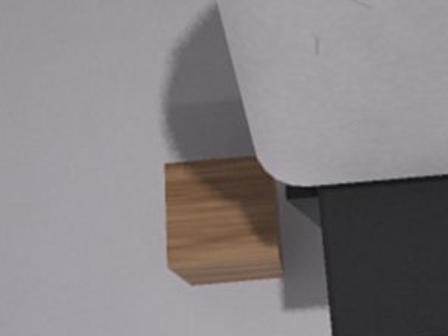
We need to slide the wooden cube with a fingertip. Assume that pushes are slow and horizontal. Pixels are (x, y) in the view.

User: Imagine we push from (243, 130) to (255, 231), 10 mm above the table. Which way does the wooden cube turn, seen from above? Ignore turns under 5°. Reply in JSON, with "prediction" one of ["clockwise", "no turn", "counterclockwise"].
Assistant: {"prediction": "clockwise"}
